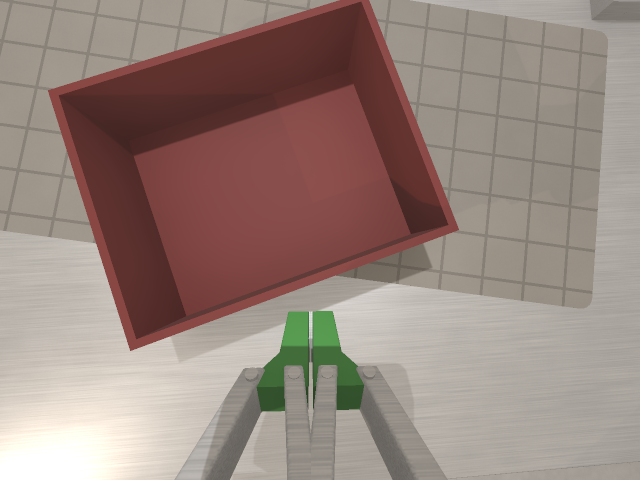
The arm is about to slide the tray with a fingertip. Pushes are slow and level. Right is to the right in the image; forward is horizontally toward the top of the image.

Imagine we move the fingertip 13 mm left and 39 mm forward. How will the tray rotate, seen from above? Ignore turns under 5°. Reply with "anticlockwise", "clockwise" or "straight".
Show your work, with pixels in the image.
The push goes from (310, 323) to (284, 242).
In the image, it goes mostly up.
The center of mass is at (266, 181). Projected to the push's height, it's at (257, 164).
The push's line passes through the center of mass.
Pushing up, through the center of mass, slides it with almost no turn.
Answer: straight

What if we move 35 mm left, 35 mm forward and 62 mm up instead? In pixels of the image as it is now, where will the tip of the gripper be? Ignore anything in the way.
(175, 242)
